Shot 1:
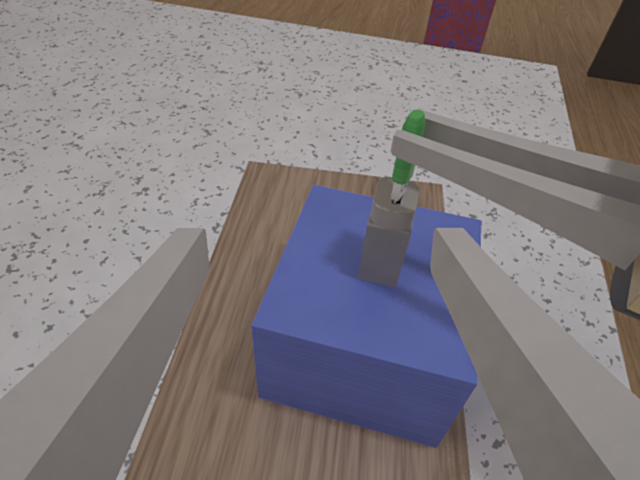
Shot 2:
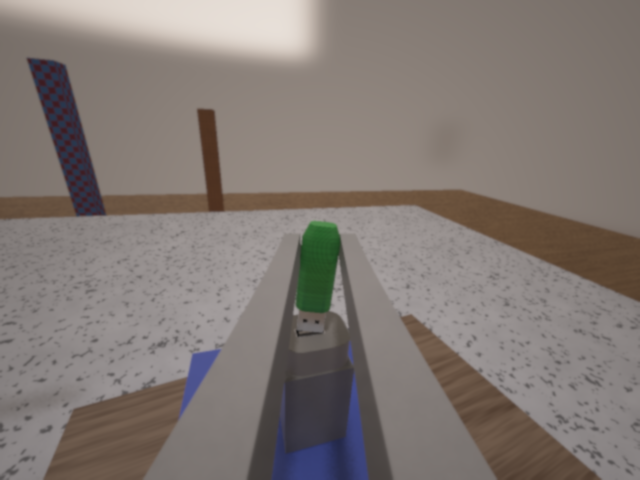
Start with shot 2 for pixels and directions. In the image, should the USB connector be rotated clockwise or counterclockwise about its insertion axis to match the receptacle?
counterclockwise
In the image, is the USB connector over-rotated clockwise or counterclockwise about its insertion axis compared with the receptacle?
clockwise
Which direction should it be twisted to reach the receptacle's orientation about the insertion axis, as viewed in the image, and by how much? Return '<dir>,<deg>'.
counterclockwise,16
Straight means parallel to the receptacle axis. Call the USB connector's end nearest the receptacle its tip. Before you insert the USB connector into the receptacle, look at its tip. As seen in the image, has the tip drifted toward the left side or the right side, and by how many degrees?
The left side, 4 degrees
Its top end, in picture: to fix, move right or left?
left
